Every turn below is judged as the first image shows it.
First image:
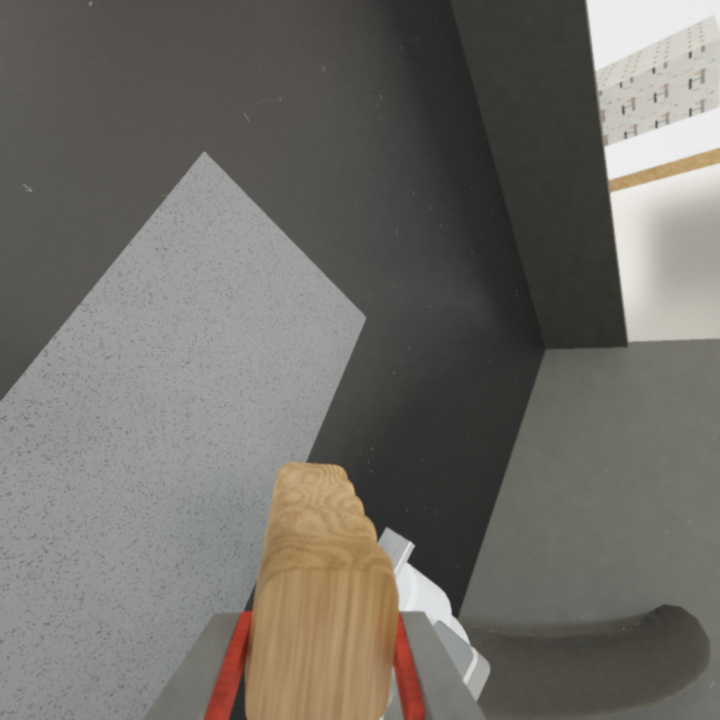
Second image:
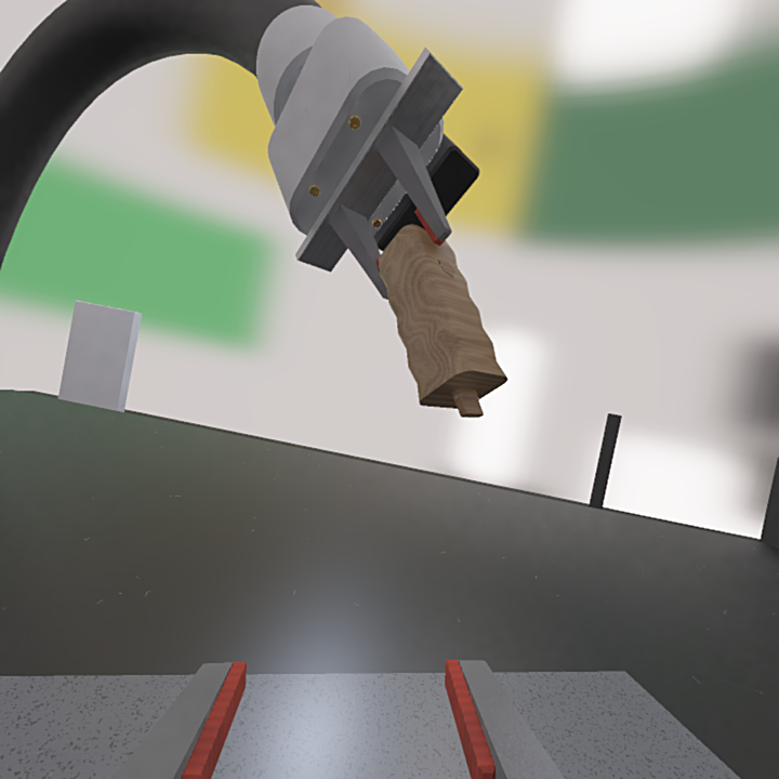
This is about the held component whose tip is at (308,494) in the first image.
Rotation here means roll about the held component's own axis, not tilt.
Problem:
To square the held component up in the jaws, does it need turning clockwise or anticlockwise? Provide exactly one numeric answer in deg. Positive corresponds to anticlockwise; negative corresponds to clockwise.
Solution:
4
